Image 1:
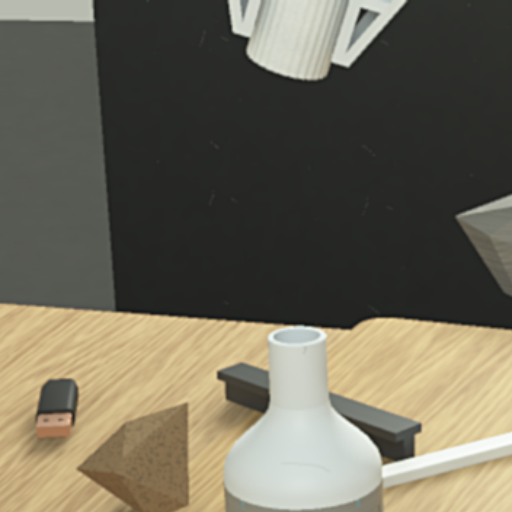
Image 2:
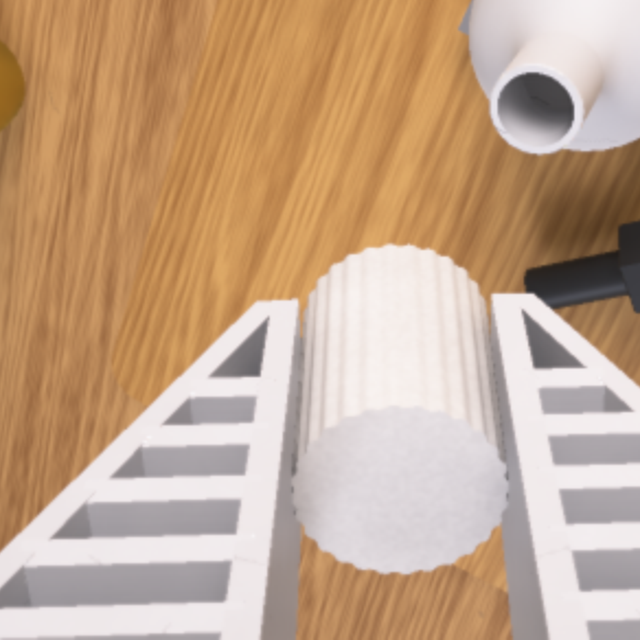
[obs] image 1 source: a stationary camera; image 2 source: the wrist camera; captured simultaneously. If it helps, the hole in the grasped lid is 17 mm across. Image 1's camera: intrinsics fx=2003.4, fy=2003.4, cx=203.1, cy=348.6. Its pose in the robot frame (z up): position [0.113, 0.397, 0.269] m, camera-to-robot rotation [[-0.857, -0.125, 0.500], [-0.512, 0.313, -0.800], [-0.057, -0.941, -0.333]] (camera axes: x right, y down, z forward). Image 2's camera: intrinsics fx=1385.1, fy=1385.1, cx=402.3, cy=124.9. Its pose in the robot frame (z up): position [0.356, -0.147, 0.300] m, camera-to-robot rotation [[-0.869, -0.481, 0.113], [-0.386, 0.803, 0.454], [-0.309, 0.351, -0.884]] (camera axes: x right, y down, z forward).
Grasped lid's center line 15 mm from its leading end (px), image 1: (303, 8)
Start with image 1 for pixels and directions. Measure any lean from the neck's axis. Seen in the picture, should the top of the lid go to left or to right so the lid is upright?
left
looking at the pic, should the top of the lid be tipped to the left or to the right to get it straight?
left
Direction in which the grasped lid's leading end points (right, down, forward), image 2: [-0.02, -0.45, 0.89]
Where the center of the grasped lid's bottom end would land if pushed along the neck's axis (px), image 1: (298, 335)
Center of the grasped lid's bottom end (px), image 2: (395, 322)
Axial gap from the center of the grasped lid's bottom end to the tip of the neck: 75 mm
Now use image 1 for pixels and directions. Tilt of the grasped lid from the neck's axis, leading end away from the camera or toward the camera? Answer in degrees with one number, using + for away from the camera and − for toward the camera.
+7
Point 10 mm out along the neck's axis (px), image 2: (521, 131)
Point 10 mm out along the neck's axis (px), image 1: (295, 301)
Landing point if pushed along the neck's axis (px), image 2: (538, 106)
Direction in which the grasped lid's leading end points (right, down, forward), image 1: [-0.26, 0.86, 0.44]
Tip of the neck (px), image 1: (296, 336)
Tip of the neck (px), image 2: (535, 109)
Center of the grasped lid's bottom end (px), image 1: (286, 62)
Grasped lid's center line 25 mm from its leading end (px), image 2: (399, 466)
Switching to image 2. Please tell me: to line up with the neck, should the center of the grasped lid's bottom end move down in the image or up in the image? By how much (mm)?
Down, 1 mm
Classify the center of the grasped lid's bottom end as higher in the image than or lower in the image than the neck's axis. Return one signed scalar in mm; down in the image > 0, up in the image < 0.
-1
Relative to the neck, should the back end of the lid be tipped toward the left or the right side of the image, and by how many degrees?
Toward the left side, 19 degrees
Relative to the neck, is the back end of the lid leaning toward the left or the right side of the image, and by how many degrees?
Toward the right side, 19 degrees
